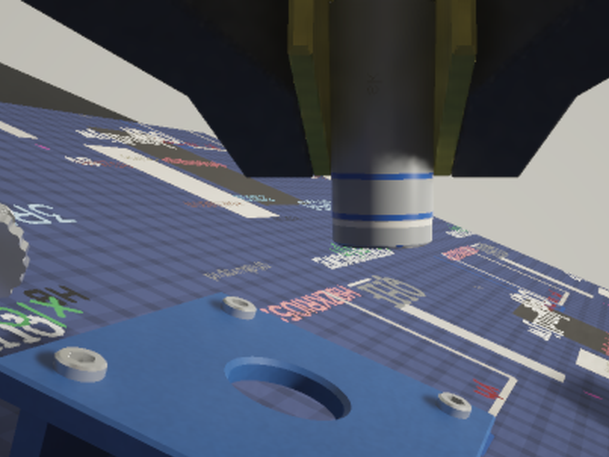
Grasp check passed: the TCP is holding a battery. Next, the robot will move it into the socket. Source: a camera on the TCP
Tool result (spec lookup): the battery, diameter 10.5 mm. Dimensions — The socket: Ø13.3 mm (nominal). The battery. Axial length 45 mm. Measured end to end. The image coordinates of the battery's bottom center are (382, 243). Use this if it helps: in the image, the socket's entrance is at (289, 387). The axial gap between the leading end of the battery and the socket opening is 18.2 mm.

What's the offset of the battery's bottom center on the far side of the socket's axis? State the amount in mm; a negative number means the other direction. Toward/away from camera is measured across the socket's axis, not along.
+2
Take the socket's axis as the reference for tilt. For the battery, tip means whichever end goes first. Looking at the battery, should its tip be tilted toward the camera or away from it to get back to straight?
away
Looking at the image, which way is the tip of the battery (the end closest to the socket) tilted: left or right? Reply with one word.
right
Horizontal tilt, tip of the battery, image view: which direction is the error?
Right
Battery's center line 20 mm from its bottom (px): (382, 38)
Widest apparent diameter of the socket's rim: 121 px
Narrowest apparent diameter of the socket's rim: 45 px
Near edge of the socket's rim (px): (279, 409)
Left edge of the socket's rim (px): (231, 366)
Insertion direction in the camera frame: [-0.35, 0.89, 0.30]
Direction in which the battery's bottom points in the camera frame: [0.00, 0.96, 0.27]
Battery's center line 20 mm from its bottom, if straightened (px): (453, 51)
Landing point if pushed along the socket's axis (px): (325, 394)
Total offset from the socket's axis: 4 mm
